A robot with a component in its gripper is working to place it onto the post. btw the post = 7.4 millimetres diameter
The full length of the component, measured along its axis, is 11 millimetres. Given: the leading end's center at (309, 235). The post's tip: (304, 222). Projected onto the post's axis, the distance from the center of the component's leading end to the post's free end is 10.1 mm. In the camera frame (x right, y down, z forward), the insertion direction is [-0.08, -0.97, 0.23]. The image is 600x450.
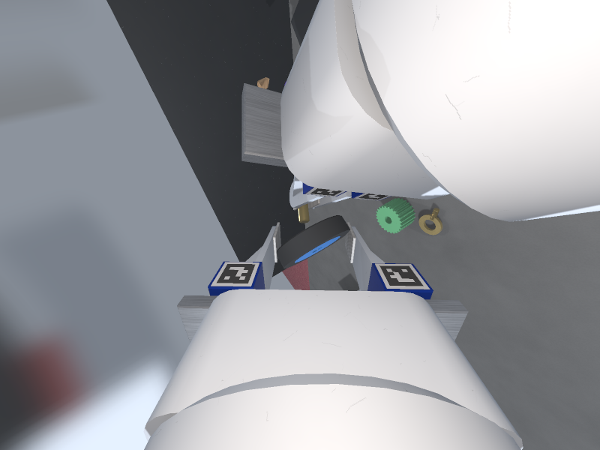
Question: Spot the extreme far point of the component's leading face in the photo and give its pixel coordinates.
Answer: (309, 241)

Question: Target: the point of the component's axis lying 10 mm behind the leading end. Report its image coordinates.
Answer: (316, 248)

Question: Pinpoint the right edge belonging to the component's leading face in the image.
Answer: (341, 217)

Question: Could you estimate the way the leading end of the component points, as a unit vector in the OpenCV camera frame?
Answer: [-0.48, -0.85, 0.22]

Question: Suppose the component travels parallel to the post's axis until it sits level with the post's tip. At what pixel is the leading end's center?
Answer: (307, 220)

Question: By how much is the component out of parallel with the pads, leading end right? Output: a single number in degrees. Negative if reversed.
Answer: -29.8

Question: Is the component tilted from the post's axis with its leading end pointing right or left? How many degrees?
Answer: Left, 24.4°

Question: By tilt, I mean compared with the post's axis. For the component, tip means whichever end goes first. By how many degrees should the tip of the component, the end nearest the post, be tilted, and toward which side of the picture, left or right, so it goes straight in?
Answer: 24.4° to the right

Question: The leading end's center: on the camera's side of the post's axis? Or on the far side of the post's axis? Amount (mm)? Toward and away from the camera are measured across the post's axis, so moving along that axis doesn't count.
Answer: Unclear from this view: probably between 12 mm to the camera's side and 0 mm. I'd look again from closer, or from another side.
